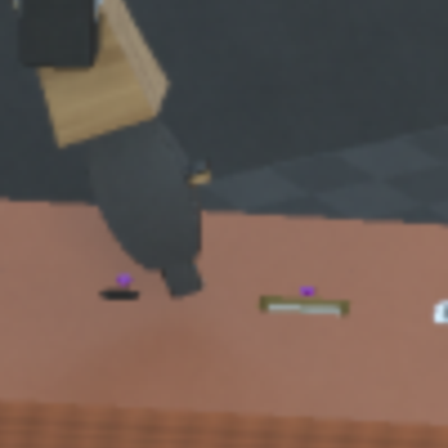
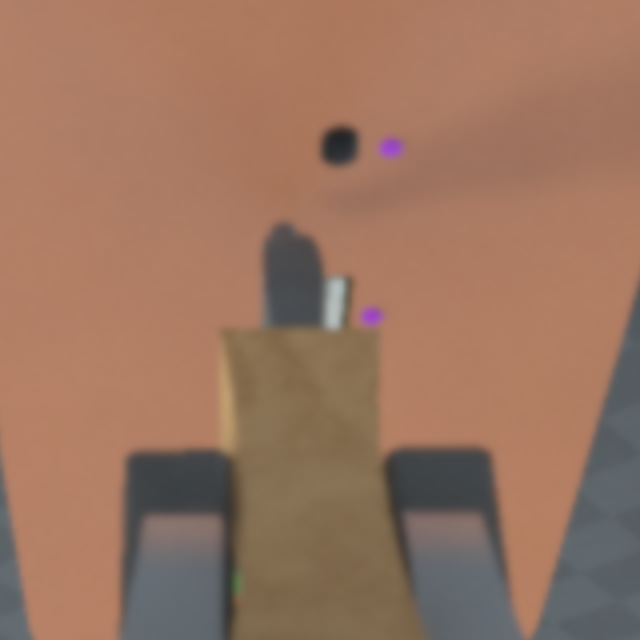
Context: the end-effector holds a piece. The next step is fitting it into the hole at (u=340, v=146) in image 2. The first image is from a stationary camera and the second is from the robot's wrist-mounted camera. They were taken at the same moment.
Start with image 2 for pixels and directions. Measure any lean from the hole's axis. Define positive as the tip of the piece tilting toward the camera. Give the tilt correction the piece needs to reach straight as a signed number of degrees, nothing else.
22

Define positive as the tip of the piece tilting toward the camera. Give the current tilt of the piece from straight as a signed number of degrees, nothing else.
-22

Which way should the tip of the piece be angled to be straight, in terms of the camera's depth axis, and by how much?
Toward the camera, 22°

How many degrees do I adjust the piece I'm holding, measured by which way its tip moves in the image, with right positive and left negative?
2°

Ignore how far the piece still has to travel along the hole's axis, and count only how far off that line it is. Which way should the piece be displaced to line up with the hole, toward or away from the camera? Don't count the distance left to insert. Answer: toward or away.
toward

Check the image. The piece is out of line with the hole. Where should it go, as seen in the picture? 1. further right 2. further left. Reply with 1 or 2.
1

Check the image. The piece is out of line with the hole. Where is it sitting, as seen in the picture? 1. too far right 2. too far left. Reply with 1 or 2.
2

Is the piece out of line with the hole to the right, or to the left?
left
